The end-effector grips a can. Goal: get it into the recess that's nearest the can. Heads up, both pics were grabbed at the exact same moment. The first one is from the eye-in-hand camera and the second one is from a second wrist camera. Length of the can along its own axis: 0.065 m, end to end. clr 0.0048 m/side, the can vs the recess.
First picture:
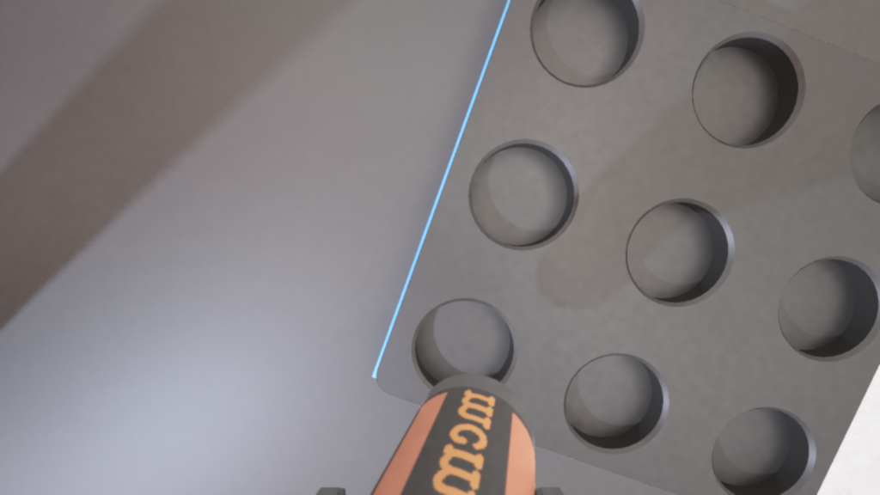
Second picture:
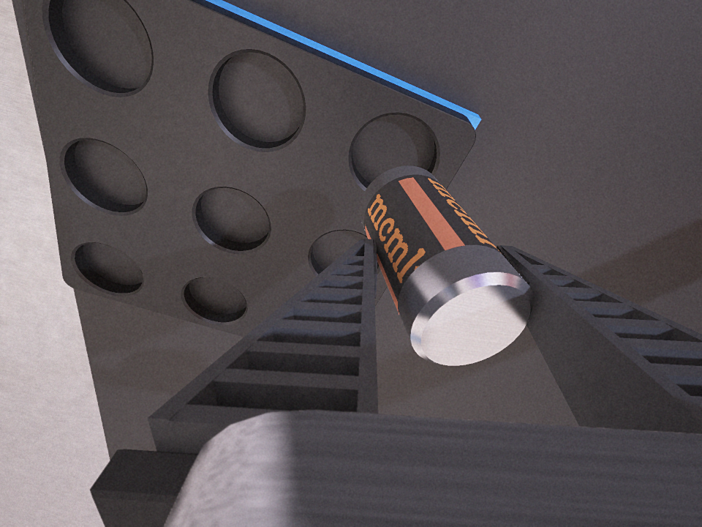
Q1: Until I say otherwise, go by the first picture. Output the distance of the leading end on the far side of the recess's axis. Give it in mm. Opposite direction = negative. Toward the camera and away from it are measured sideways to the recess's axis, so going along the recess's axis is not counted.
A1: 3

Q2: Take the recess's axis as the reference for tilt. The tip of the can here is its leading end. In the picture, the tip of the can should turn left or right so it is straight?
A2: left

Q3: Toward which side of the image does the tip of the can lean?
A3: Right

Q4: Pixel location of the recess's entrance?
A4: (464, 350)

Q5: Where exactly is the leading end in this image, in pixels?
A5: (475, 425)

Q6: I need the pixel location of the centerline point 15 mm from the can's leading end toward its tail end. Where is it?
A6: (466, 460)

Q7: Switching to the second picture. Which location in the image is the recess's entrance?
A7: (393, 159)

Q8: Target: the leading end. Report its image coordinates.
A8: (399, 203)

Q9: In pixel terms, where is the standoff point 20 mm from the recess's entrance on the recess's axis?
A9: (395, 177)

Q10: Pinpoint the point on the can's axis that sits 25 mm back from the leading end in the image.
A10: (421, 239)

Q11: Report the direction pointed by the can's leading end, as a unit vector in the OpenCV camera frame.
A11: [-0.19, -0.60, 0.78]

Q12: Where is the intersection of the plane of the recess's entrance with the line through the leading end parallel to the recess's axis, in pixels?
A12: (394, 153)

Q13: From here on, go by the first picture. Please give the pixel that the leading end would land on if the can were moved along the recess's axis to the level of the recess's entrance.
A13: (464, 357)

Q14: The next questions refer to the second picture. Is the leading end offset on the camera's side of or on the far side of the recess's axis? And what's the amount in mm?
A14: 3 mm to the camera's side

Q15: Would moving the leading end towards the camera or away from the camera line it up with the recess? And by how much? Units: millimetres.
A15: 3 mm away

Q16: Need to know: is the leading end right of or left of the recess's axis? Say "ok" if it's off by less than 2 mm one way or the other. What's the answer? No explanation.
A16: ok

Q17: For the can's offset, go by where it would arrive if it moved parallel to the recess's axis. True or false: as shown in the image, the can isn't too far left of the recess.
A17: True
